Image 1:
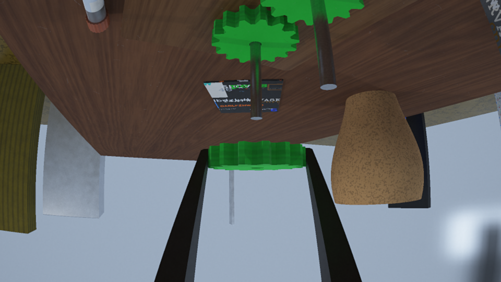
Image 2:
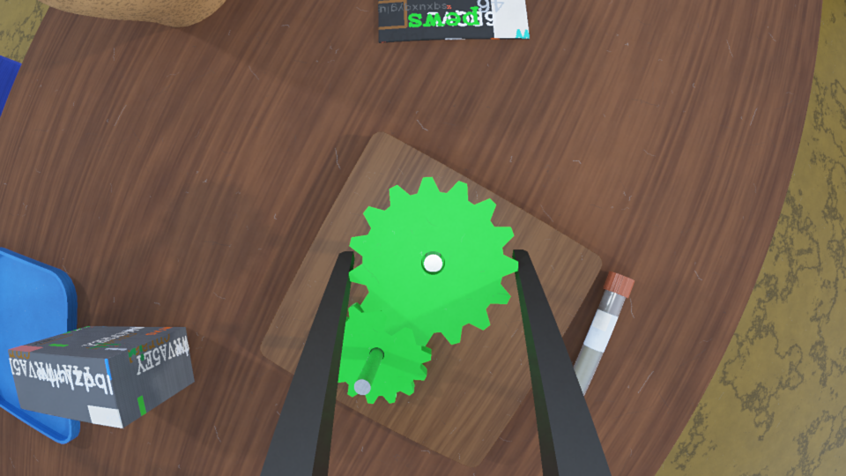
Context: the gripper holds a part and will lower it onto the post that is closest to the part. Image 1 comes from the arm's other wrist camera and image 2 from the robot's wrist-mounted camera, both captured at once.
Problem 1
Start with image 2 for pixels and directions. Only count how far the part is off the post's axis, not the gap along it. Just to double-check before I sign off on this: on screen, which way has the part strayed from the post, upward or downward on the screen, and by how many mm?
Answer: Upward, 2.4 mm
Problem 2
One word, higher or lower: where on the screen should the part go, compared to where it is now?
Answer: lower
